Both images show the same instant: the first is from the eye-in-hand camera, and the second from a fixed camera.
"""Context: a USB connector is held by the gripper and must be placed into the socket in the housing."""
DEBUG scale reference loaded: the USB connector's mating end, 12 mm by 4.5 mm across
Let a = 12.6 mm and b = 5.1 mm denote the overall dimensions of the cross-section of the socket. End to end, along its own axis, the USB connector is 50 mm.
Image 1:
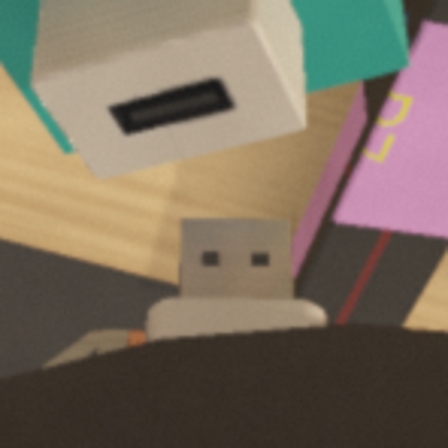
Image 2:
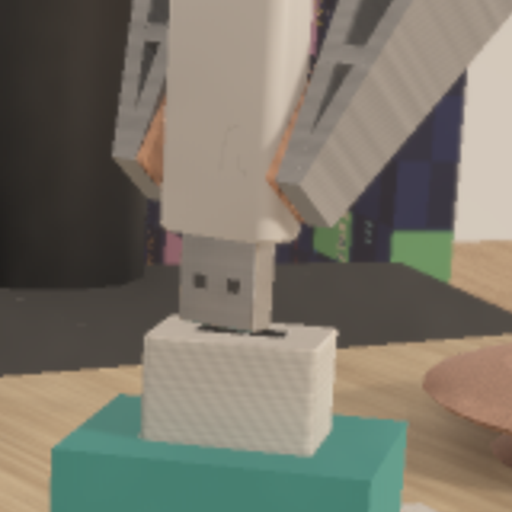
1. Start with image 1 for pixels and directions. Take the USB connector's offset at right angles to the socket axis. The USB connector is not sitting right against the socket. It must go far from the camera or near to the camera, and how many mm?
Near to the camera, by 15 mm.
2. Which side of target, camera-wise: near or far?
Far.
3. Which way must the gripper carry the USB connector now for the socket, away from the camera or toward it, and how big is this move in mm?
Toward the camera, 15 mm.
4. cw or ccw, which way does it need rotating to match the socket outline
ccw
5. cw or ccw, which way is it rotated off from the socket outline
cw
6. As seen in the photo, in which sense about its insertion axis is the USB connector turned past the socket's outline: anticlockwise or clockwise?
clockwise
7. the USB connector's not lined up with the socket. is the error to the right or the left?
to the right
